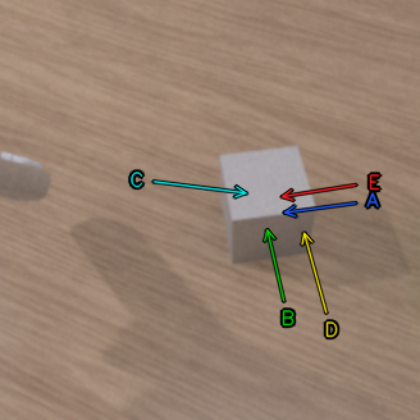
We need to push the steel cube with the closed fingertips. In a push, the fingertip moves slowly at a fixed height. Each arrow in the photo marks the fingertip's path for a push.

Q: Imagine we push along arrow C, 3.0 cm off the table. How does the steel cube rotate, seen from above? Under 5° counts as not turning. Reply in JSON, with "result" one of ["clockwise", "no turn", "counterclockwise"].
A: {"result": "no turn"}
